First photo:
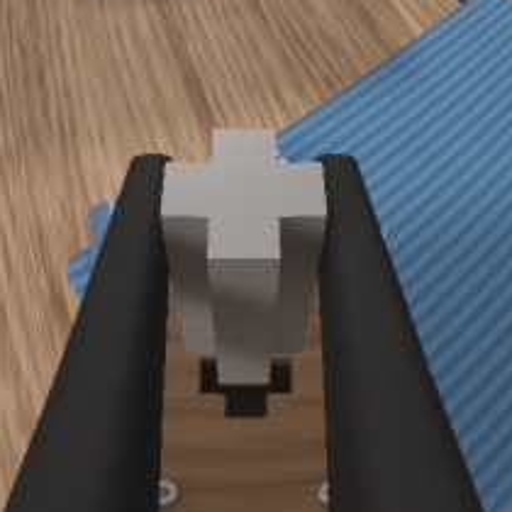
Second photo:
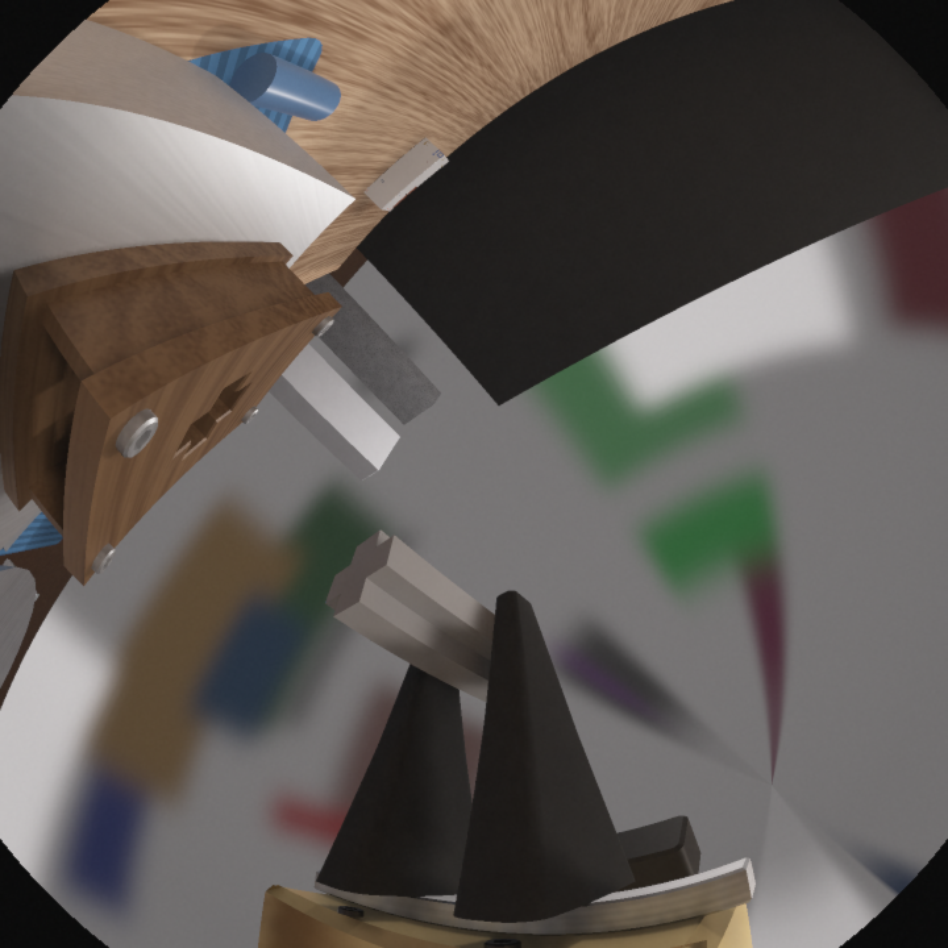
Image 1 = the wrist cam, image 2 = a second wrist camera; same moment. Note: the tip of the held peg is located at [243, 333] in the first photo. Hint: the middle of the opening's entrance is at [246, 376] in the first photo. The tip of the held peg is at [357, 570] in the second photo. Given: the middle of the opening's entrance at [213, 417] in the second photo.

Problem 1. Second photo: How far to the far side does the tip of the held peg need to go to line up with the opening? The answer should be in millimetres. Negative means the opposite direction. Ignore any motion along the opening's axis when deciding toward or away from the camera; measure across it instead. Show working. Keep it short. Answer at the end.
The second photo: tip at [357, 570], opening at [213, 417]
The first photo: tip at [243, 333], opening at [246, 376]
Let g be the gap along the axis, d the offset away from the second photo's camera, and s the offset downward in the second photo
s ≈ 3.9 mm
In the second photo it looks 41.6 mm out along the axis: 0.98 g + 0.19 d = 41.6
In the first photo it looks -0.6 mm across the axis (right is positive): 0.69 d + 0.72 s = -0.6
Solving: g = 43.4 mm, d = -4.9 mm
Final answer: 4.9
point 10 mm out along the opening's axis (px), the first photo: [246, 362]
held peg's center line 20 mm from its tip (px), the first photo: [243, 286]
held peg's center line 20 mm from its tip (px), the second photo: [423, 618]
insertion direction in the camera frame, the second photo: [-0.63, -0.66, -0.40]
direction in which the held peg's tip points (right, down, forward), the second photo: [-0.63, -0.66, -0.40]
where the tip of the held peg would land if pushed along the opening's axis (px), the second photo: [197, 428]
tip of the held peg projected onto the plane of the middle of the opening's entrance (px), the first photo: [243, 399]
